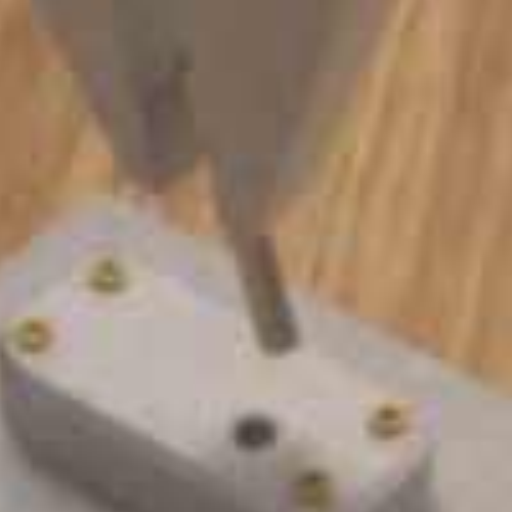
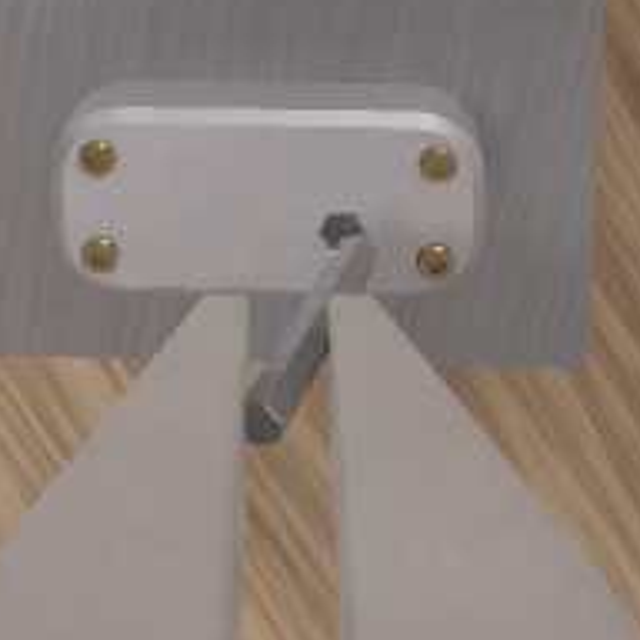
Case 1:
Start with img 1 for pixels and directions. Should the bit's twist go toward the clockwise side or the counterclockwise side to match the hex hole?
clockwise

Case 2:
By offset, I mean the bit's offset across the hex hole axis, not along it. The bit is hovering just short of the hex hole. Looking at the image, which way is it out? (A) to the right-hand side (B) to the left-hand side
A

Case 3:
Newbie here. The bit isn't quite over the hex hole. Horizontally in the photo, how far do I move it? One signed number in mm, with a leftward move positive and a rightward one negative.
+3.4 mm

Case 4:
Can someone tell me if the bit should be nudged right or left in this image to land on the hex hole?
It should be nudged left.

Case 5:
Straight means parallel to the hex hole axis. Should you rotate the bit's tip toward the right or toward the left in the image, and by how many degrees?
Toward the left, 10.5°

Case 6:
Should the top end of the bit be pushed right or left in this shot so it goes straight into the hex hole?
Right.

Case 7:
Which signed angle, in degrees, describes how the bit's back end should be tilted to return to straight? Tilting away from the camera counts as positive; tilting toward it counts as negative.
-10.2°

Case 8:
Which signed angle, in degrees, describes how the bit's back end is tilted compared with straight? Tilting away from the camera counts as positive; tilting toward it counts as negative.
+10.2°

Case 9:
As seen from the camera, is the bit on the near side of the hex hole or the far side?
far

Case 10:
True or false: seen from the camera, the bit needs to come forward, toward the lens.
True
